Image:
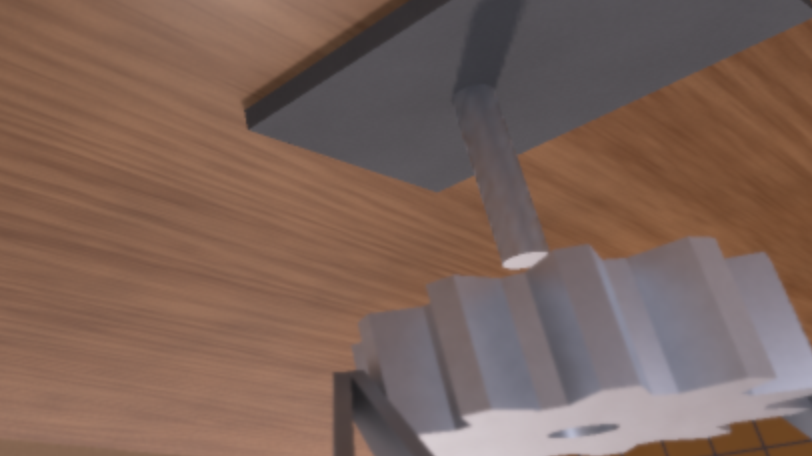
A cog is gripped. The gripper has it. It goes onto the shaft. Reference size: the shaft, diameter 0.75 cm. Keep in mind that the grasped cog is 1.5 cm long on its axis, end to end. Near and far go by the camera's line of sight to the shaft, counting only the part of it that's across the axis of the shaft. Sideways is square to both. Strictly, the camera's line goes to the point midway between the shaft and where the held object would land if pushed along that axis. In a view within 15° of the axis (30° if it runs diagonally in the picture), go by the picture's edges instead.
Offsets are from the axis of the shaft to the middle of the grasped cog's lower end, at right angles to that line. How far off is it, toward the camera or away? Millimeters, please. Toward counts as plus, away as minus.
+36 mm
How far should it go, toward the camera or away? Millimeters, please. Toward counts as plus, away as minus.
-36 mm
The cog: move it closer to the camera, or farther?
Farther
